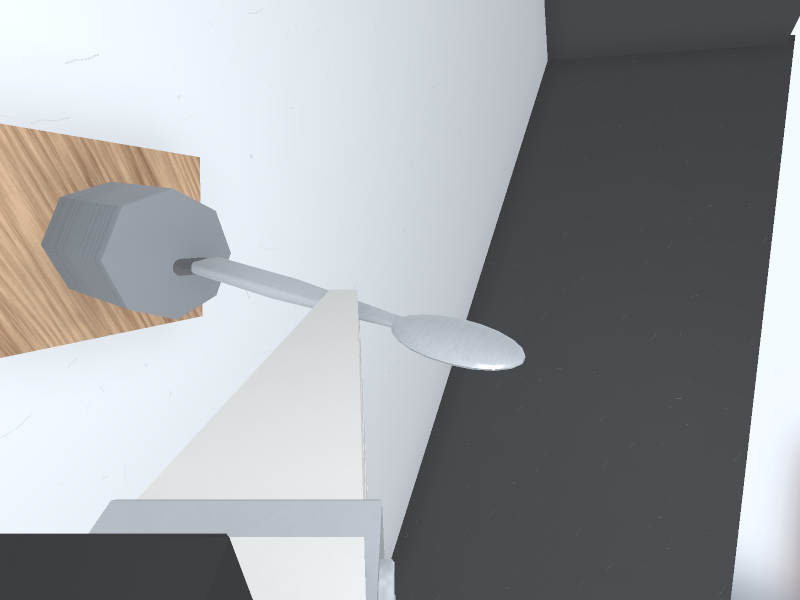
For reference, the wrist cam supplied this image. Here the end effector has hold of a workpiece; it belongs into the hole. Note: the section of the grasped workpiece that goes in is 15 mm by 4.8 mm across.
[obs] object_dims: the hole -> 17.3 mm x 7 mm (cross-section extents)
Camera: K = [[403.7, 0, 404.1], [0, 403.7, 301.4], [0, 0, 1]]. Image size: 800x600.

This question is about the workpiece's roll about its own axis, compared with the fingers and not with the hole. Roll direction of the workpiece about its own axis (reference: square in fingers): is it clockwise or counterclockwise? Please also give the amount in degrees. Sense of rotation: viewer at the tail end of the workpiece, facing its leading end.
Clockwise, 8°
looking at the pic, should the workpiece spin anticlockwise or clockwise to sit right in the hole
clockwise
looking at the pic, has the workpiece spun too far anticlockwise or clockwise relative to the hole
anticlockwise
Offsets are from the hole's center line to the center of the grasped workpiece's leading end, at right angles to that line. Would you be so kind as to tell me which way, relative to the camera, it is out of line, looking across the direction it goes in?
Away from the camera
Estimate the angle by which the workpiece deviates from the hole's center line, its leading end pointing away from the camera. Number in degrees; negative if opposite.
-1
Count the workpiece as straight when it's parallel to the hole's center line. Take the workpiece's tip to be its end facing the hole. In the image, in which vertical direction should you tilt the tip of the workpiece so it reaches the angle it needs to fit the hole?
Down
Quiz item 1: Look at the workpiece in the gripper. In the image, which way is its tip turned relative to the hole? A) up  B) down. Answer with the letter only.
A
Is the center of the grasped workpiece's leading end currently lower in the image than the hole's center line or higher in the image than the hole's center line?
Higher
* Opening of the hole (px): [192, 266]
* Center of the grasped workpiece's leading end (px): [201, 263]
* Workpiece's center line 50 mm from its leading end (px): [290, 290]
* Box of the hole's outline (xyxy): [173, 257, 210, 275]
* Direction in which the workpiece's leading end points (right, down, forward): [-0.87, -0.24, 0.42]
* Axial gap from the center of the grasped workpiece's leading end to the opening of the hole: 1 mm
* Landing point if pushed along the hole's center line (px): [199, 263]
